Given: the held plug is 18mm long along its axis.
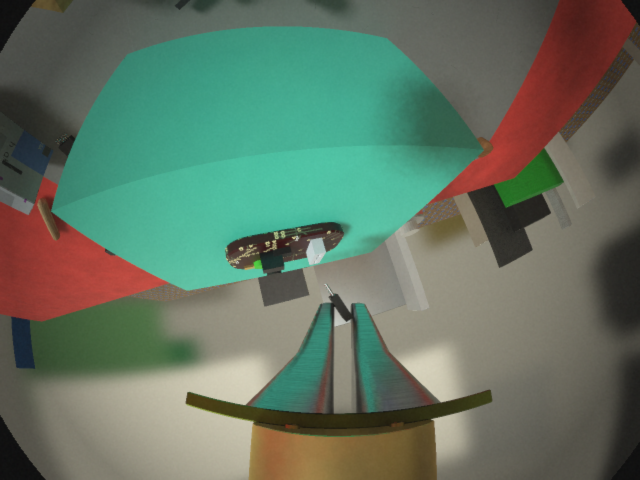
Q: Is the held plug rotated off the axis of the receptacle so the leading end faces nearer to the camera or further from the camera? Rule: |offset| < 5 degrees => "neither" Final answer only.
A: nearer
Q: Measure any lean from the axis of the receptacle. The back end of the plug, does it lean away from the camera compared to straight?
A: Yes
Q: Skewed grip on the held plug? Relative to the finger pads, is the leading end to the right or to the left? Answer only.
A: left
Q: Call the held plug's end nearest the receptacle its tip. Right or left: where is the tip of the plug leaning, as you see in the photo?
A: left
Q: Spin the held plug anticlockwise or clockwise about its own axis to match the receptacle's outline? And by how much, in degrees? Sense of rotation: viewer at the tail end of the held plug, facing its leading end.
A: clockwise, 12 degrees
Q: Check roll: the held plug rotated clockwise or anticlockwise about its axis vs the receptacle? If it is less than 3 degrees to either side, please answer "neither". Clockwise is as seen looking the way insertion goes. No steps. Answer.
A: anticlockwise
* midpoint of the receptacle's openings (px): (317, 259)
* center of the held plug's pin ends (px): (325, 284)
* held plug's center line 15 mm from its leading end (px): (343, 312)
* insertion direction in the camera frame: [-0.27, -0.91, 0.32]
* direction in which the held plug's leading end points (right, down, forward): [-0.54, -0.82, 0.17]
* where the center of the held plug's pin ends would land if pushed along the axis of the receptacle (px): (318, 258)
